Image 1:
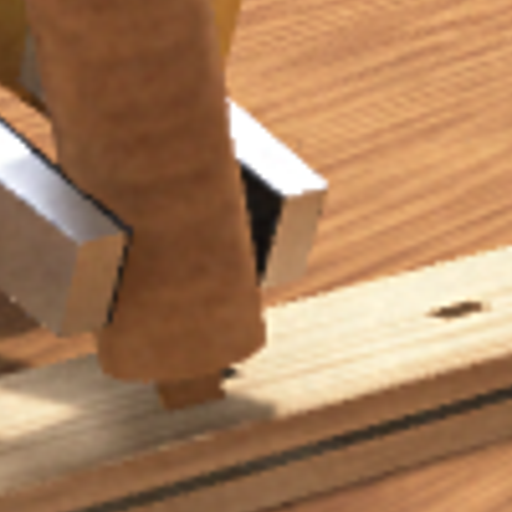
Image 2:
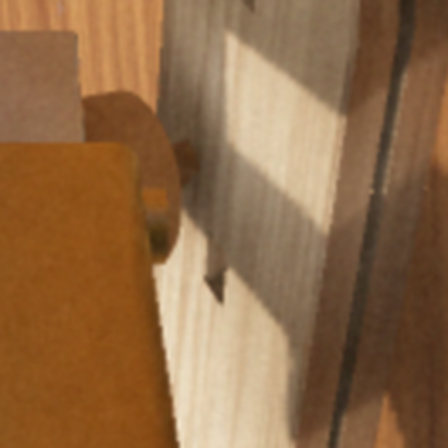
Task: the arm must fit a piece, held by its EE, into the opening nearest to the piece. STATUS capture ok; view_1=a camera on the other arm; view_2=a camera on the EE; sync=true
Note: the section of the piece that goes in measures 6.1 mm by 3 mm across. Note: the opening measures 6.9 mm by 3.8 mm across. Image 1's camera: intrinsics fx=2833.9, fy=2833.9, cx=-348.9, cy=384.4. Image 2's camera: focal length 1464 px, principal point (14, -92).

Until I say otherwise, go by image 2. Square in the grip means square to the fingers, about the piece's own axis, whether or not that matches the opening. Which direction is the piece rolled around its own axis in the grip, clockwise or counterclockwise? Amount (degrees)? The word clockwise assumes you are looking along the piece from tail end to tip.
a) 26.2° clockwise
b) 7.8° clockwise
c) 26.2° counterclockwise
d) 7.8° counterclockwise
a
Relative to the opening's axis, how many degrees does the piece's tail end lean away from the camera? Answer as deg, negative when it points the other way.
-8.0
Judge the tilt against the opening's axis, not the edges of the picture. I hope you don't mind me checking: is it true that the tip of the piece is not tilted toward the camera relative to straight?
Yes
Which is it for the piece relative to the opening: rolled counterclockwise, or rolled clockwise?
Clockwise
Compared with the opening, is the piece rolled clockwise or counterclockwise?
Clockwise
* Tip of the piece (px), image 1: (192, 401)
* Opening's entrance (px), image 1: (208, 377)
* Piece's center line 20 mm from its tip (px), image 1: (157, 211)
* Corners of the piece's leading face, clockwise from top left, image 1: (159, 403), (218, 389), (225, 398), (166, 413)
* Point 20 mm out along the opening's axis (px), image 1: (203, 187)
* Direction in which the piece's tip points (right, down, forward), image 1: [0.23, 0.93, 0.30]
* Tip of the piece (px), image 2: (183, 167)
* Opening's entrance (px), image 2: (215, 269)
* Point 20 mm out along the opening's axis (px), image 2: (19, 328)
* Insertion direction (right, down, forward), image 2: [0.93, -0.19, 0.31]
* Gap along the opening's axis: 0.6 mm
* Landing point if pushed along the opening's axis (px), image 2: (189, 166)
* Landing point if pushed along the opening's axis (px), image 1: (192, 406)
